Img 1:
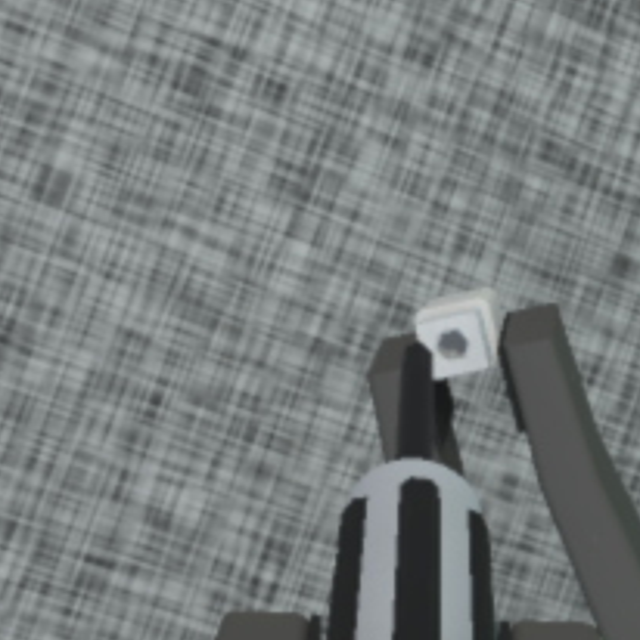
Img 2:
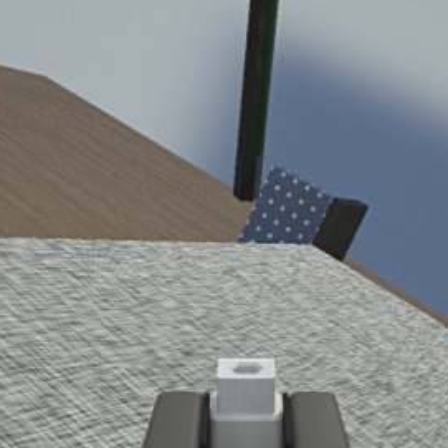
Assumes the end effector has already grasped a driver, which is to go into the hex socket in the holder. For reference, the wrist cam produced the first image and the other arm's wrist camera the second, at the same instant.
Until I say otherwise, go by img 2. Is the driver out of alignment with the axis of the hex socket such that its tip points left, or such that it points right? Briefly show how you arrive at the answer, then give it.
Tip at (246,197)
30 mm back along its center line: (259,53)
If it were straight, that would be at (245,46)
The difference has a component of 13.1 px right
At about 5.2 px/mm, that's 13.1 / 5.2 = 2.5 mm
Its rear end leans asin(2.5 / 30) = 5° that way, so its tip points left
Answer: left
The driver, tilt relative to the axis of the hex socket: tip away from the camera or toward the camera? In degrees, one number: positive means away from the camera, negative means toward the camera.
14
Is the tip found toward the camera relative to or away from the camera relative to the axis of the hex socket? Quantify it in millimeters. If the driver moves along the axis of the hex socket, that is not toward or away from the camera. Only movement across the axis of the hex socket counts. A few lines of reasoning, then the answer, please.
Img 2: tip at (246,197), hex socket at (246,367)
Img 1: tip at (417,355), hex socket at (451,346)
Let g be the gap along the axis, d the offset away from img 2's camera, and s the offset to the right in img 2
s ≈ -0.1 mm
In img 2 it looks 33.4 mm out along the axis: 0.93 g + 0.37 d = 33.4
In img 1 it looks -3.5 mm across the axis (right is positive): -0.77 d + 0.63 s = -3.5
Solving: g = 34.1 mm, d = 4.5 mm
Answer: 4.5 mm away
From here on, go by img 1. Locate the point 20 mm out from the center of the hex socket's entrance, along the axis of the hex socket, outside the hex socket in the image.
(436,366)
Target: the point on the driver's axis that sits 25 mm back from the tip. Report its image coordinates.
(415,420)
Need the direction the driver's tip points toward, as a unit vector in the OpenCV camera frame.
[0.02, -0.28, 0.96]
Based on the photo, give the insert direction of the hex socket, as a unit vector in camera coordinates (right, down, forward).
[0.16, -0.06, 0.98]
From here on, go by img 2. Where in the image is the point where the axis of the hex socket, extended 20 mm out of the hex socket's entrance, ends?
(246,271)
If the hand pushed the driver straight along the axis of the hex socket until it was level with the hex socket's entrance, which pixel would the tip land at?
(246,359)
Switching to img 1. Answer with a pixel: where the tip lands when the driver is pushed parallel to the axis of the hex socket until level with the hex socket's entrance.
(445,322)
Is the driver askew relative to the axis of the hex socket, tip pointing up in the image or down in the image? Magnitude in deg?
13 degrees up
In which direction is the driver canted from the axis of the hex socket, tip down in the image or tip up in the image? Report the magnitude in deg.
13 degrees up
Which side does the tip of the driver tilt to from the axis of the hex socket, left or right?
left
